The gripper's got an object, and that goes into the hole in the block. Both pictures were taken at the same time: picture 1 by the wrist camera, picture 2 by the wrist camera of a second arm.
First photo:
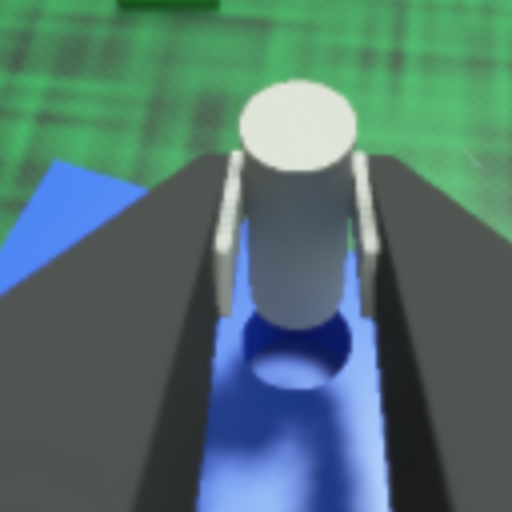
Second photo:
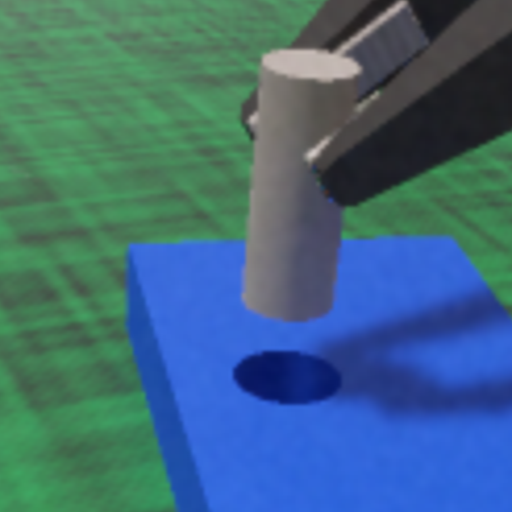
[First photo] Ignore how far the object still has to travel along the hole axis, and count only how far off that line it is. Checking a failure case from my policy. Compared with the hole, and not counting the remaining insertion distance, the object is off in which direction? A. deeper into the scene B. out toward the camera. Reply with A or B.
A
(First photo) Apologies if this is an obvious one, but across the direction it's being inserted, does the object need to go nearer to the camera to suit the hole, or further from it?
nearer
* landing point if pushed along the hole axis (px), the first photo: [296, 333]
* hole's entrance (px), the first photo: [296, 340]
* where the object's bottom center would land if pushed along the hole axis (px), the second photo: [280, 378]
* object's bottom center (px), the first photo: [296, 287]
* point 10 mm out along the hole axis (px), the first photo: [297, 306]
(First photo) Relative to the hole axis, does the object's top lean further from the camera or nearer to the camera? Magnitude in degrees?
0 degrees
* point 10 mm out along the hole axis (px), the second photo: [292, 317]
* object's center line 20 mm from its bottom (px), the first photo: [297, 205]
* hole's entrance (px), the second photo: [287, 376]
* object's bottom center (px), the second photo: [287, 300]
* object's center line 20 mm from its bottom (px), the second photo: [300, 172]
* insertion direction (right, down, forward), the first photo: [0.00, 0.67, 0.74]
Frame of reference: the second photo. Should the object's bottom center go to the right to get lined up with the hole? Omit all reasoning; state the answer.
yes
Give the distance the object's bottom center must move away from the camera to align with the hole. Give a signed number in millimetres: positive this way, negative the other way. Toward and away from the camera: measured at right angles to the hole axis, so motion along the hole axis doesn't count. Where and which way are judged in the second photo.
+1
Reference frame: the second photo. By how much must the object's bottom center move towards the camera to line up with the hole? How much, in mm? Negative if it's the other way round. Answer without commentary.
-1
